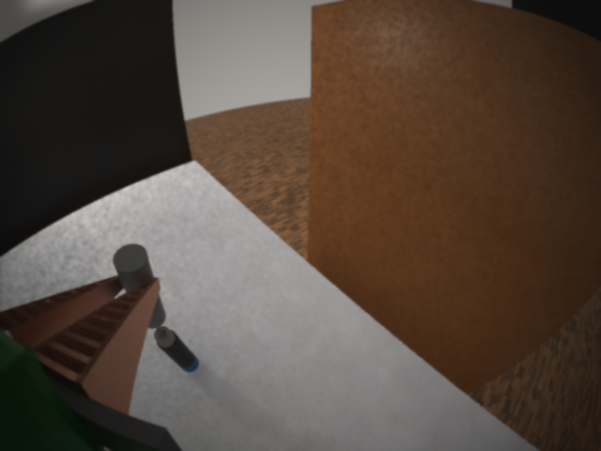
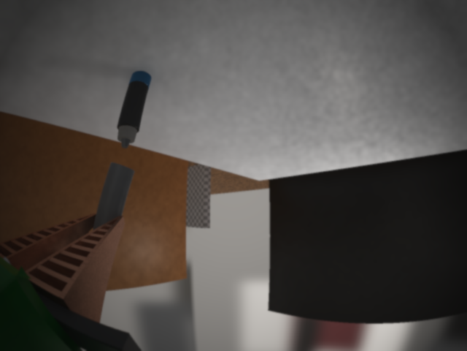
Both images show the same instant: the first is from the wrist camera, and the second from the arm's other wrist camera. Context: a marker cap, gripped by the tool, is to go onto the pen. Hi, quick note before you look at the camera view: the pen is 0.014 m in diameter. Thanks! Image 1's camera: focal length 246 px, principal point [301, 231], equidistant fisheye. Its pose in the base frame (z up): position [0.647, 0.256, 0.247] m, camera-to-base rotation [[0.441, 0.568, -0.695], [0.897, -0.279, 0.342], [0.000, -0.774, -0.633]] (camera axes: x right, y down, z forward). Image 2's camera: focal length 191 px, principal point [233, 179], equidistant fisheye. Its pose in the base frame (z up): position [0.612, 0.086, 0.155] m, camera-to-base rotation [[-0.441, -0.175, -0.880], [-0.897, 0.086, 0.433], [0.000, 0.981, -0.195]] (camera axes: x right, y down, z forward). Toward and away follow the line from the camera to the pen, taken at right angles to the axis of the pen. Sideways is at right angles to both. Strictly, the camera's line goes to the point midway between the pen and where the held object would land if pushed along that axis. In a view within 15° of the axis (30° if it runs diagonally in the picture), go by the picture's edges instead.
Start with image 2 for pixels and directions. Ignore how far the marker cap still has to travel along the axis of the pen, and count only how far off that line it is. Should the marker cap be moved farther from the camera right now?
No
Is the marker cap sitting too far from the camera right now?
Yes
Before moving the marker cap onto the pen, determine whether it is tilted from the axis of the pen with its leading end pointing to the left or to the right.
Right
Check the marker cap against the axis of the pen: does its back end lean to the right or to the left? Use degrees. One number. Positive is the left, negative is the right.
12
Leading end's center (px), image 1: [152, 316]
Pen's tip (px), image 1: [158, 330]
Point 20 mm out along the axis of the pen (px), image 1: [144, 313]
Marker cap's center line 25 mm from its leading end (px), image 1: [143, 294]
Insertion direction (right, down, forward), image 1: [0.00, 0.77, 0.63]
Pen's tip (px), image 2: [124, 147]
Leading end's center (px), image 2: [122, 166]
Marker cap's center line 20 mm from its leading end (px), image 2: [114, 195]
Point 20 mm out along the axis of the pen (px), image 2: [120, 176]
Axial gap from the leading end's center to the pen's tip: 12.8 mm
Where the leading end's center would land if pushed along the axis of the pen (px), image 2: [125, 148]
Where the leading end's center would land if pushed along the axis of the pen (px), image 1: [161, 326]
